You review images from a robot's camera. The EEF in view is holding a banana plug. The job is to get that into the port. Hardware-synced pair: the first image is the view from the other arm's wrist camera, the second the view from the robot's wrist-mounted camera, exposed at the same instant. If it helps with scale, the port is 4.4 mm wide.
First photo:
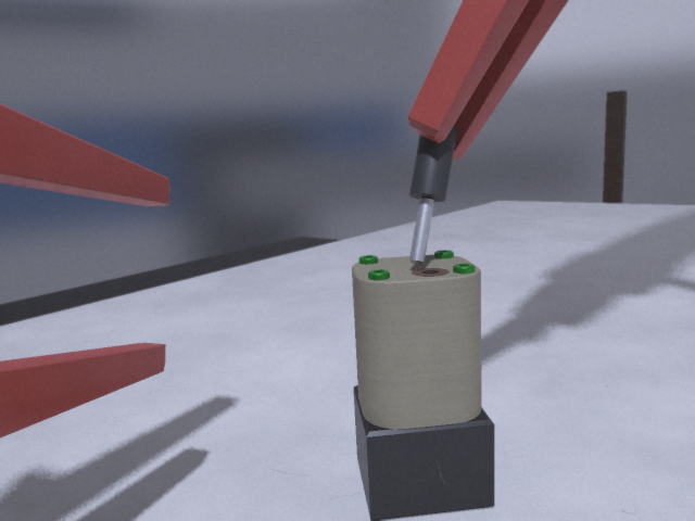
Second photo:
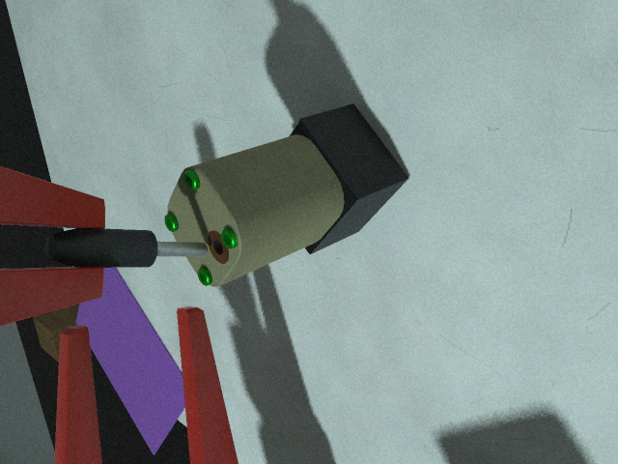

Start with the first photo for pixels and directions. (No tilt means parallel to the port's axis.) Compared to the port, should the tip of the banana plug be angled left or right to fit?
Right.
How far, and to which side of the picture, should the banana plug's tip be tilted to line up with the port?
11° to the right
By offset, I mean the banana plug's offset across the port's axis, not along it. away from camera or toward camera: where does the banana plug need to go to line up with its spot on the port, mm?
toward camera, 1 mm
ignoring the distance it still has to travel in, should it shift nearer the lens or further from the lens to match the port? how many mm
nearer the lens, 1 mm
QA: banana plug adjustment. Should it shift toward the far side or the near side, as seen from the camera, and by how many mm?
Near side, 1 mm
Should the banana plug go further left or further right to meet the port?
right
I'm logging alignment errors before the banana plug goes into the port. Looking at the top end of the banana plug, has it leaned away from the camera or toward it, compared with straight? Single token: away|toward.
away
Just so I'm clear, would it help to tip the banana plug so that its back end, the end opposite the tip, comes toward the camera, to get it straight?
Yes
